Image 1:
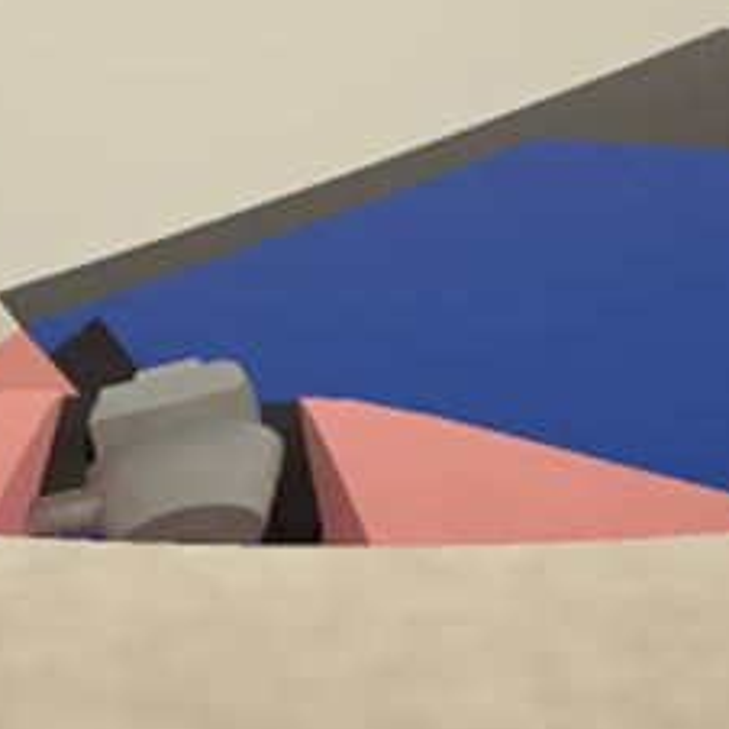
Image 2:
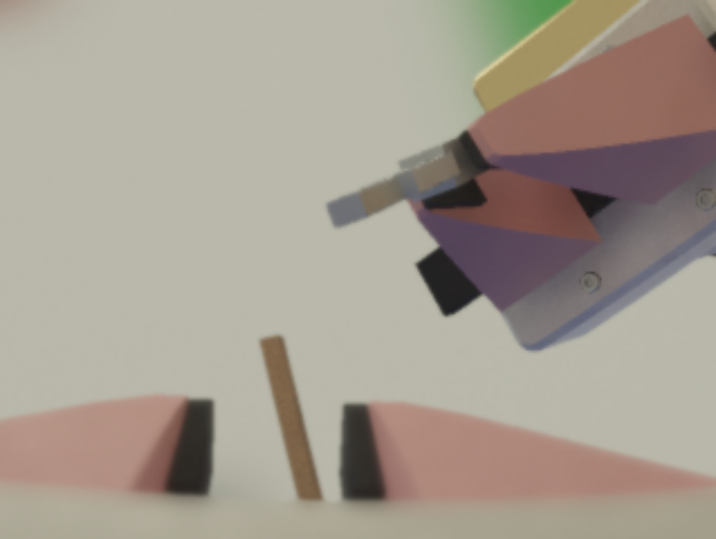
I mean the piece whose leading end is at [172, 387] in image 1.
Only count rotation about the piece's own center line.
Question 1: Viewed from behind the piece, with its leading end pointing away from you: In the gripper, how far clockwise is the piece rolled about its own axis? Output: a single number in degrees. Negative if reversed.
-15.4
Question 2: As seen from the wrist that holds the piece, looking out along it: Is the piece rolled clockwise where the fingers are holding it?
No
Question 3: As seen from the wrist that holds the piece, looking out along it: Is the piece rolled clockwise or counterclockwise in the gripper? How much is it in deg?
15.4 deg counterclockwise
